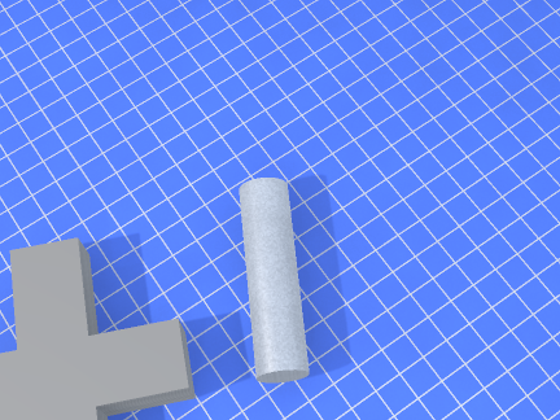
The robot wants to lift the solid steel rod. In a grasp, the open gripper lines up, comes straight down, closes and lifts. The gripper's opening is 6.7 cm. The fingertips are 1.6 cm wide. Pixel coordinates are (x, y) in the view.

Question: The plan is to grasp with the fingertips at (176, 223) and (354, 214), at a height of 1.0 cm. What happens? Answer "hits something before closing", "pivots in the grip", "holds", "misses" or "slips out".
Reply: holds
